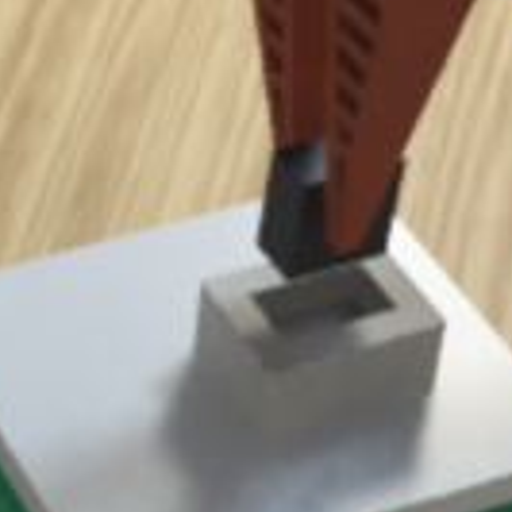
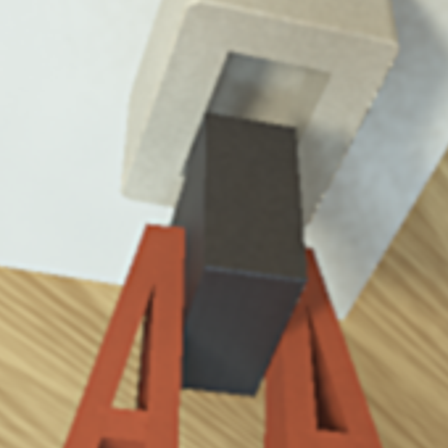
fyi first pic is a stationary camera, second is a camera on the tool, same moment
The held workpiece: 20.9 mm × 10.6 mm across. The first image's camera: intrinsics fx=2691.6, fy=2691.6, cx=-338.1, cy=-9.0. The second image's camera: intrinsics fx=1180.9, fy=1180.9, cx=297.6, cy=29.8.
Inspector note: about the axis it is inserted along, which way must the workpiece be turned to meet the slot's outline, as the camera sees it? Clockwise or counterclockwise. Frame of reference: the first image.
clockwise
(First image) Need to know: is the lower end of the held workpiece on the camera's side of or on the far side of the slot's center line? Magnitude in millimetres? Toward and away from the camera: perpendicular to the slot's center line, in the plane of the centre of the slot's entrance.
far side, 2.6 mm
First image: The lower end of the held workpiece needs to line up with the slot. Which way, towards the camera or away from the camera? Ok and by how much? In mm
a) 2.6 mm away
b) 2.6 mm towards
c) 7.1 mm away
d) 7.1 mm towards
b
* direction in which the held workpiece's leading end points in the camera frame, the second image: [-0.06, -0.64, 0.77]
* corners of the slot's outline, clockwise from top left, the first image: [247, 293], [360, 262], [398, 308], [283, 341]
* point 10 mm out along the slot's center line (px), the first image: [329, 260]
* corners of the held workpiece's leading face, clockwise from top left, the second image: [205, 110], [295, 125], [250, 242], [167, 230]
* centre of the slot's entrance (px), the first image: [322, 301]
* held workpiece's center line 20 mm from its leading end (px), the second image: [231, 318]
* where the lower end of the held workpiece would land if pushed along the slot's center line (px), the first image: [315, 289]
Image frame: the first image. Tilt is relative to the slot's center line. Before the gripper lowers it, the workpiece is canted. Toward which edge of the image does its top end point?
Right
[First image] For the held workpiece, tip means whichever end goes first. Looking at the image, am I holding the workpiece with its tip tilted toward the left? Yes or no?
Yes
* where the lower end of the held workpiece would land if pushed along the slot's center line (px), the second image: [229, 121]
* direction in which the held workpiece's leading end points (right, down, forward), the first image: [-0.01, 0.81, 0.59]
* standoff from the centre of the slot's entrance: 9.7 mm
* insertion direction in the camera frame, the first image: [0.04, 0.80, 0.60]
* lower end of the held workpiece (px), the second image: [229, 179]
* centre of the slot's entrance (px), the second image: [252, 126]
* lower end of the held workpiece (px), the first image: [320, 250]
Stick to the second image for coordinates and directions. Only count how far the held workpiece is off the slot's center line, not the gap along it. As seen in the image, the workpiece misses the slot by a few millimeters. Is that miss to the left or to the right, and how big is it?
To the left, 2.9 mm
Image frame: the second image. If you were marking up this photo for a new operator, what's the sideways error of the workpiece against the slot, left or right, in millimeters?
Left, 2.9 mm
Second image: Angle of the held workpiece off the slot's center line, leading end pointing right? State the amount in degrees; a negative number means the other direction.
-1
